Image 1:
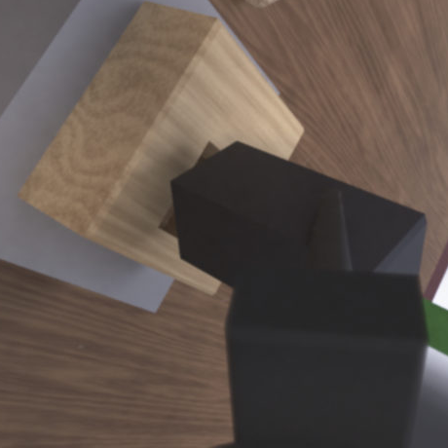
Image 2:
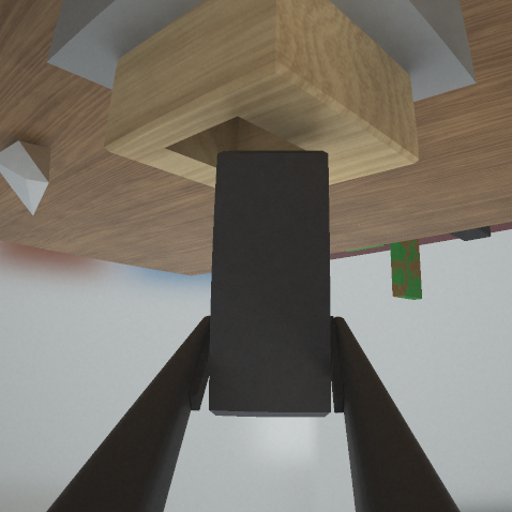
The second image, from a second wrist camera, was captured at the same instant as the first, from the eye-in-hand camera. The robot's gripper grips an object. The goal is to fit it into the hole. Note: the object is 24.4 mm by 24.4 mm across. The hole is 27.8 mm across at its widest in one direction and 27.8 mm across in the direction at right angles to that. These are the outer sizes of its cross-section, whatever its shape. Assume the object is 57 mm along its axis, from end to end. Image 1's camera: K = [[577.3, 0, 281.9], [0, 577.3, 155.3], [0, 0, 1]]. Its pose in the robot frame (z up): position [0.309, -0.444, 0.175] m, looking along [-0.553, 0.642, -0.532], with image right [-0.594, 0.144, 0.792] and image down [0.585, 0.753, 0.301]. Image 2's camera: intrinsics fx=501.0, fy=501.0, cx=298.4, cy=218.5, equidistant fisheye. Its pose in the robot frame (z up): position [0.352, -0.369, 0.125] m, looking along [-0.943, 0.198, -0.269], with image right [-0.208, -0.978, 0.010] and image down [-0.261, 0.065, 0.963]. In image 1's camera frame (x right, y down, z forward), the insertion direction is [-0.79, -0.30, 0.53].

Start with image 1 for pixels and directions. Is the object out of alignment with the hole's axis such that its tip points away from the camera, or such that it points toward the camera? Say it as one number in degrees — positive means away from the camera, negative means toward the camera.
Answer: -1
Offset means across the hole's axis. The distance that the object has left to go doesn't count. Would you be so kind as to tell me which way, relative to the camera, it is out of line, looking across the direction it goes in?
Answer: Toward the camera
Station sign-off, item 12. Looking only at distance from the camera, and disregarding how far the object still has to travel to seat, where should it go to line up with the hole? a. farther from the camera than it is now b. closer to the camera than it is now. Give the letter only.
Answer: a
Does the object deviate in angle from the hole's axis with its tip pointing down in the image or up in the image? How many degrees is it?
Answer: 0°
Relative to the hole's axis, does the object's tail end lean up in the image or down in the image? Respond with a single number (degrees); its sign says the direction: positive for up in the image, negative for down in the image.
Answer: 0
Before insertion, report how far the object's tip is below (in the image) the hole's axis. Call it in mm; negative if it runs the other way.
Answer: -0.6
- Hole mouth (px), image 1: [208, 201]
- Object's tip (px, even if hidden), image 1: [205, 197]
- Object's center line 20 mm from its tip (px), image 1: [264, 225]
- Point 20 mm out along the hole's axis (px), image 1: [261, 225]
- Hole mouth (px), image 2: [236, 149]
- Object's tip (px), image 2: [274, 168]
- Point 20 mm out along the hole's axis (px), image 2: [234, 221]
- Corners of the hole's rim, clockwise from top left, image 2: [164, 148], [237, 116], [309, 152], [236, 175]
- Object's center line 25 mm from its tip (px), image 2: [273, 270]
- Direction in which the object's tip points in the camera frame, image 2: [0.00, -0.97, 0.26]
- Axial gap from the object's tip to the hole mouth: 9.3 mm
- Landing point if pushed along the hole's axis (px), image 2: [275, 133]
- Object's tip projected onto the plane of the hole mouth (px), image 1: [181, 185]
